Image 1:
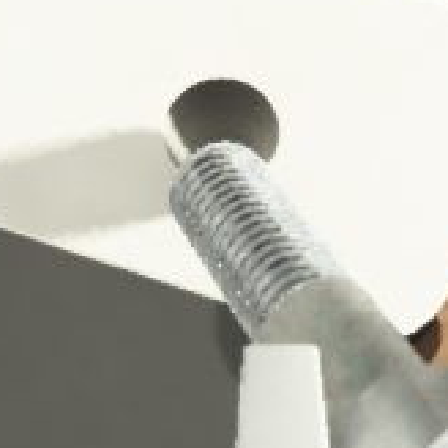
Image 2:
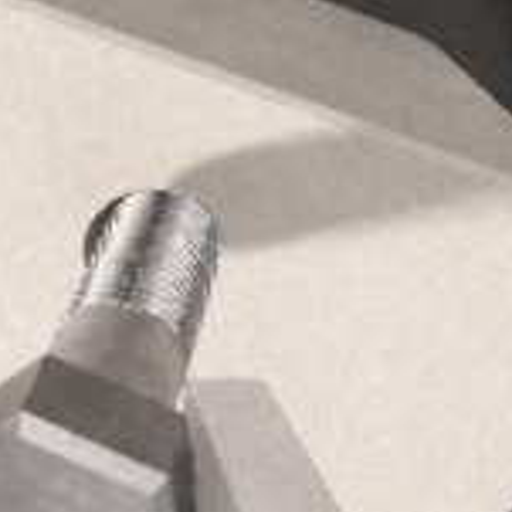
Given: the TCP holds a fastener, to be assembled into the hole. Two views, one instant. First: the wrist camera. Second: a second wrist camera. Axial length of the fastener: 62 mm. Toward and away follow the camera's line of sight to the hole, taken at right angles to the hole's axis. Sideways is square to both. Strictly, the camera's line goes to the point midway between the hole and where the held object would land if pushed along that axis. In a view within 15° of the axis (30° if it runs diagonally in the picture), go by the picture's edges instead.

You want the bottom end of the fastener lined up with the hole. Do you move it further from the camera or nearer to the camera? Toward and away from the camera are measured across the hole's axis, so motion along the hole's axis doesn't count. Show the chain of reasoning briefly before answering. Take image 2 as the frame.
Image 2: tip at [163, 239], hole at [145, 247]
Image 1: tip at [217, 188], hole at [221, 132]
Let g be the gap along the axis, d the offset away from image 2's camera, and s the offset to the right in image 2
s ≈ 2.1 mm
In image 2 it looks -0.1 mm out along the axis: 0.46 g + 0.89 d - 0.01 s = -0.1
In image 1 it looks 6.2 mm out along the axis: 0.38 g - 0.83 d + 0.4 s = 6.2
Solving: g = 6.5 mm, d = -3.5 mm
=> further
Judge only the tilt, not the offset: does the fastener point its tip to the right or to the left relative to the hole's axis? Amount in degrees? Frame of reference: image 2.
15° right
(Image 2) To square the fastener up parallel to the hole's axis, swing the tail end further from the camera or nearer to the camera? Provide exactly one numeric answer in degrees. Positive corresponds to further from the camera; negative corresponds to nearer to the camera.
11
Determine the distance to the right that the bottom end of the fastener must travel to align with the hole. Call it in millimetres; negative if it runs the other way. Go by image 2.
-2.1
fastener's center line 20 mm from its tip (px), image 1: [280, 275]
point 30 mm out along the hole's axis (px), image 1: [220, 250]
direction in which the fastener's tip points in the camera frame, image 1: [-0.32, -0.40, 0.86]
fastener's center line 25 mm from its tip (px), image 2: [126, 338]
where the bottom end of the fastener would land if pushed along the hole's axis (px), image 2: [152, 213]
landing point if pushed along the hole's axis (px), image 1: [217, 165]
